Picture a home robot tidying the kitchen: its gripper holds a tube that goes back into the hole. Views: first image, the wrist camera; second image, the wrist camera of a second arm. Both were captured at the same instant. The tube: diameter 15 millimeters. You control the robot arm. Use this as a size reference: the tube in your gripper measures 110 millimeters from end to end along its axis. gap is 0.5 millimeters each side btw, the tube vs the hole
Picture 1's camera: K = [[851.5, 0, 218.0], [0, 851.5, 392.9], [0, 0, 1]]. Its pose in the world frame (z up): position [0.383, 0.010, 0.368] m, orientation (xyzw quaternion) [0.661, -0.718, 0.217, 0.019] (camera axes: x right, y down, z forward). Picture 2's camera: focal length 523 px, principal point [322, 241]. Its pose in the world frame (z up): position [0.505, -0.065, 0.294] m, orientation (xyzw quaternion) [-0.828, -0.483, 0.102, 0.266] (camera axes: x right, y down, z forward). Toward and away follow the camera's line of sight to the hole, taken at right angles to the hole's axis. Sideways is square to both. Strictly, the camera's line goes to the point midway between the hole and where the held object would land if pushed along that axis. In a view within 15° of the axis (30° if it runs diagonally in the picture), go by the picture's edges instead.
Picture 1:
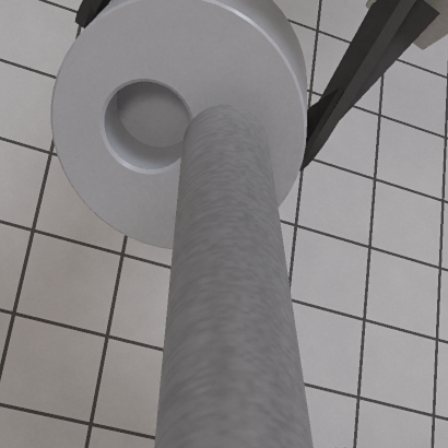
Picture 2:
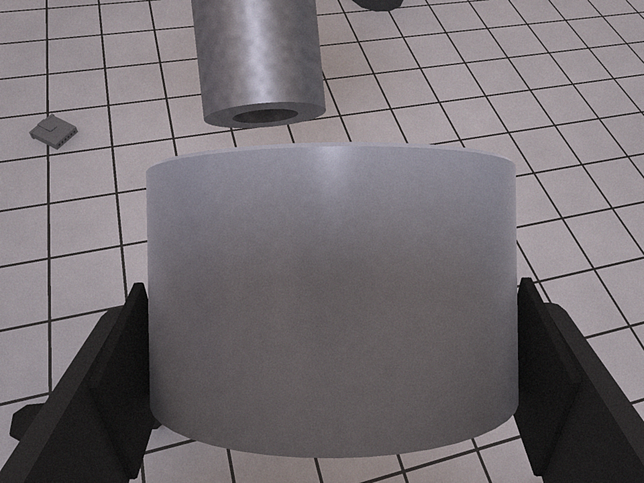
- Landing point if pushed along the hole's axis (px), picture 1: [228, 135]
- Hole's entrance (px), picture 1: [147, 127]
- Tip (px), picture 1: [225, 148]
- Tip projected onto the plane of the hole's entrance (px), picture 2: [266, 169]
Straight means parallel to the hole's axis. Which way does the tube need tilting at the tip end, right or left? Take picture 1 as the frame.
Right
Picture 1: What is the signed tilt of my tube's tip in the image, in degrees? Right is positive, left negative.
-5°
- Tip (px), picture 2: [265, 116]
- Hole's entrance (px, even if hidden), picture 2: [366, 174]
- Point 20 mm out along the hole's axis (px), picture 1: [127, 167]
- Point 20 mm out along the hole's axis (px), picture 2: [364, 28]
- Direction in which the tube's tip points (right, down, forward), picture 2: [0.10, 0.99, 0.05]
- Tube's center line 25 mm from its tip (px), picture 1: [227, 206]
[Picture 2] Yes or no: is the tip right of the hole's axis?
No
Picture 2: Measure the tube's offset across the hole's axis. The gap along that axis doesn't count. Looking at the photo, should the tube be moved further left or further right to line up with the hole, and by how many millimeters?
Further right, 13.0 mm
